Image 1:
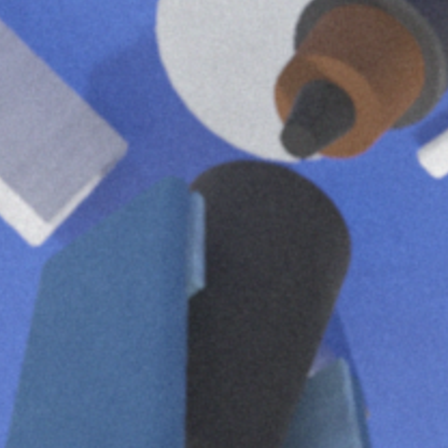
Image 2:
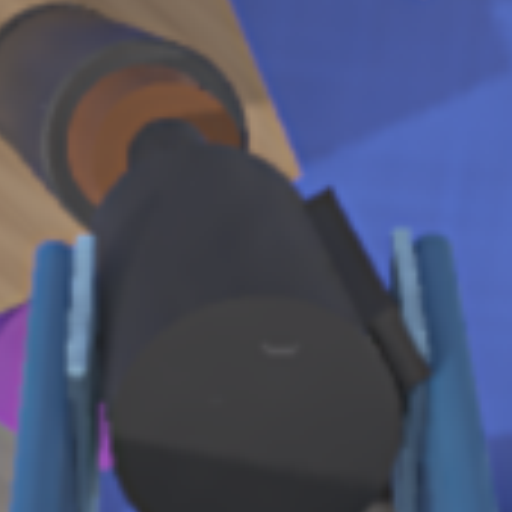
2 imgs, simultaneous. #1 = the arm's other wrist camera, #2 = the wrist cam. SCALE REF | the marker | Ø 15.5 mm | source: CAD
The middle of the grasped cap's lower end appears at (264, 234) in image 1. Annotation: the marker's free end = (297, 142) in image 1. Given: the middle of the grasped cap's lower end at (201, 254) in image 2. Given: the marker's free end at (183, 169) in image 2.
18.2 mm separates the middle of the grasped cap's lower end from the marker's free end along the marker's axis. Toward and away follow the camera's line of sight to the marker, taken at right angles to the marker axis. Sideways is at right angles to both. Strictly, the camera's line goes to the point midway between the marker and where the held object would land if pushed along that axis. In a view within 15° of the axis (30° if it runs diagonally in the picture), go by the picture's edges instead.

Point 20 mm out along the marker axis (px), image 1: (215, 239)
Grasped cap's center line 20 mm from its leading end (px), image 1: (203, 363)
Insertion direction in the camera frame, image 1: [0.47, -0.46, 0.75]
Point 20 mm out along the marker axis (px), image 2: (229, 201)
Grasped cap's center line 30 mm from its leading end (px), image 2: (244, 396)
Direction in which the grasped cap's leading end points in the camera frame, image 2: [-0.06, -0.15, 0.99]
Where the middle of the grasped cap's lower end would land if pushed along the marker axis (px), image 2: (162, 220)
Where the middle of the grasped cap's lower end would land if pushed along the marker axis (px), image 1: (335, 145)
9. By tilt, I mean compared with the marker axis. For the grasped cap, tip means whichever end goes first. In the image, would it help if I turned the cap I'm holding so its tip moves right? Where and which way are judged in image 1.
Yes
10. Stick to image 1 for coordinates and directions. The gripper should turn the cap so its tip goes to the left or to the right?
So the tip goes to the right.
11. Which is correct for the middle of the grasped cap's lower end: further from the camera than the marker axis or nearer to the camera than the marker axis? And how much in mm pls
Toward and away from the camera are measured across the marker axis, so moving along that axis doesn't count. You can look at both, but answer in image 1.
Nearer, 3.3 mm
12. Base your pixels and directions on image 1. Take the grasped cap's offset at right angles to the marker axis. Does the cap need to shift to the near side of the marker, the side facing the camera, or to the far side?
far
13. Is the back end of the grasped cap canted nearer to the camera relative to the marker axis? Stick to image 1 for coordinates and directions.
Yes
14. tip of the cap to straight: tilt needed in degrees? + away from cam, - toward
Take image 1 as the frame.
-6°
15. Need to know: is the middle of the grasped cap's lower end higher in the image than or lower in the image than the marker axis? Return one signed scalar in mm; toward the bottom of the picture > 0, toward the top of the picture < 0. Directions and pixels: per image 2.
4.4
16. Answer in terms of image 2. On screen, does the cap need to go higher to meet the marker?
Yes
